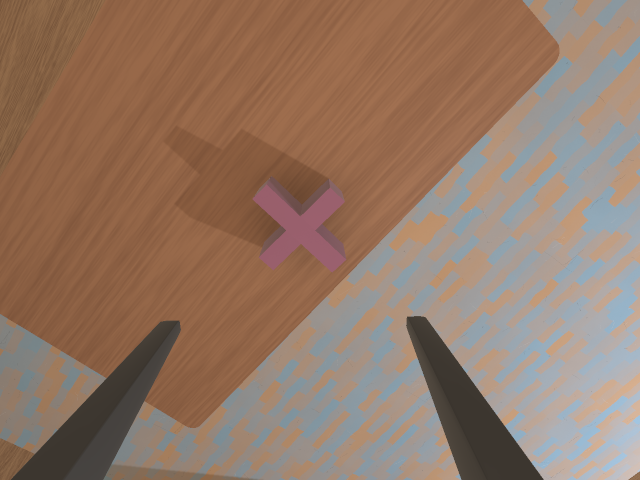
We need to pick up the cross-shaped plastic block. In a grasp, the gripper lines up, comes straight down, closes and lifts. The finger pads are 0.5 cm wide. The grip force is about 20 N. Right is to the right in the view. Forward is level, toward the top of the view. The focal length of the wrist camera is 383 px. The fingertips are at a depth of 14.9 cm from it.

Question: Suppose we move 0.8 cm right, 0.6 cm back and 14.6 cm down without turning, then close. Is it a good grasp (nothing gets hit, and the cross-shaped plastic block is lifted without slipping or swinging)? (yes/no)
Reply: yes
